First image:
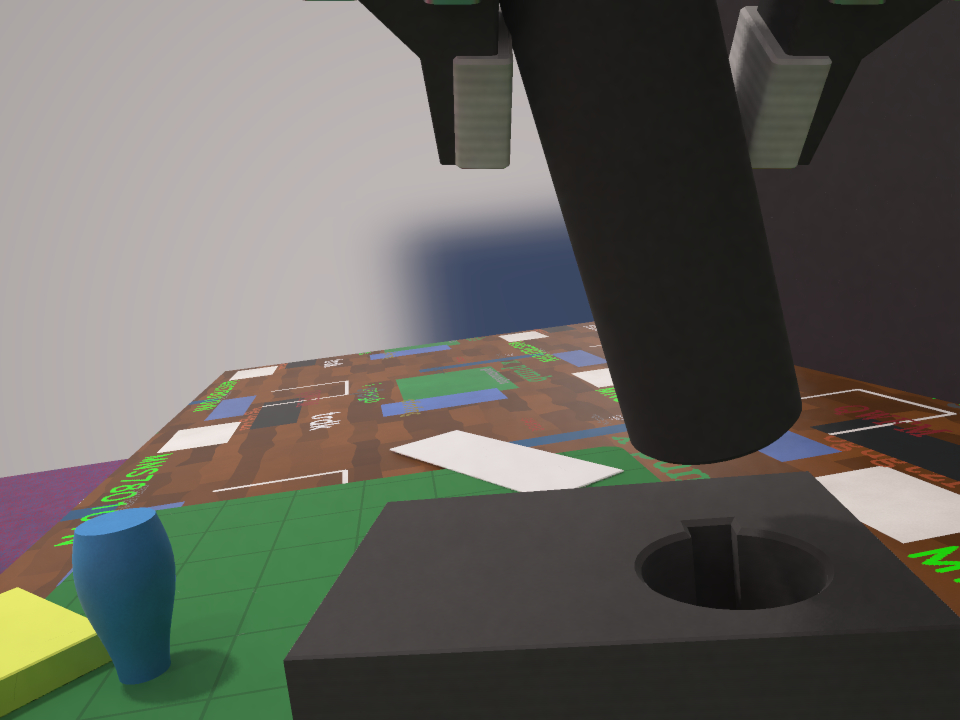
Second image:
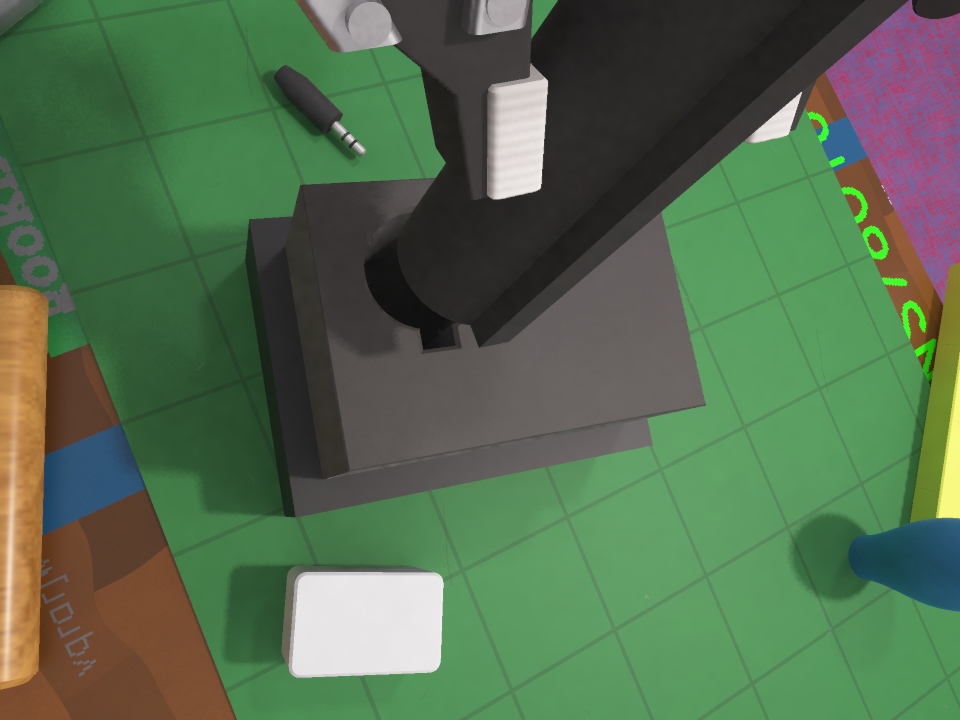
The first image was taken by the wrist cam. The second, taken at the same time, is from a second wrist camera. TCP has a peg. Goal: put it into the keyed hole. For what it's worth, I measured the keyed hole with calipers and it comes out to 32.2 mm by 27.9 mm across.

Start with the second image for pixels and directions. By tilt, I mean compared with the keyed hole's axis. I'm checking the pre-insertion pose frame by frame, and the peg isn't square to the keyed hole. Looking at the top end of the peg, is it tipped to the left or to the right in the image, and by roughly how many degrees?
To the right, about 9°

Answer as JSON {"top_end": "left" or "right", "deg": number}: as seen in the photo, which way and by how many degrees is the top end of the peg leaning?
{"top_end": "right", "deg": 9}

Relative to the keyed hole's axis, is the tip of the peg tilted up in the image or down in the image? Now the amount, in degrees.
13 degrees down

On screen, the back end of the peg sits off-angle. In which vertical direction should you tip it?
Down

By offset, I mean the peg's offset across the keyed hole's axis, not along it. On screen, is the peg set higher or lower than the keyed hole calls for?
lower

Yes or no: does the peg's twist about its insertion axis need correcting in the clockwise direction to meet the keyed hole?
Yes

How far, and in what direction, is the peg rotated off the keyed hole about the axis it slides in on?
6 degrees counterclockwise
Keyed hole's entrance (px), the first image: (730, 563)
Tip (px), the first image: (713, 423)
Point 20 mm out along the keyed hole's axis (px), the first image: (722, 441)
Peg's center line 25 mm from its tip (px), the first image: (676, 280)
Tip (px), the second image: (459, 266)
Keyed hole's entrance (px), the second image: (426, 268)
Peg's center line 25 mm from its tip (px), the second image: (521, 195)
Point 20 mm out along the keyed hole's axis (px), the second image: (451, 239)
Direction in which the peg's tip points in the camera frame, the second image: [-0.45, 0.39, 0.80]
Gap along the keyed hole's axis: 21 mm
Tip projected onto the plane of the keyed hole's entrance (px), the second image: (431, 294)
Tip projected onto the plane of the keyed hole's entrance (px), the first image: (722, 547)
